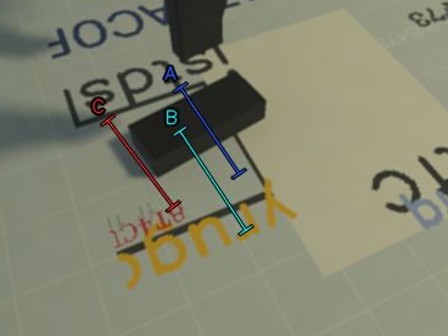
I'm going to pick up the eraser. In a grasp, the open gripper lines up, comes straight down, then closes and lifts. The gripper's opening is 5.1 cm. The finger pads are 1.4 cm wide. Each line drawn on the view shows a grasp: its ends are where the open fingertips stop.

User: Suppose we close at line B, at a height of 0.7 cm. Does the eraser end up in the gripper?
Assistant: No
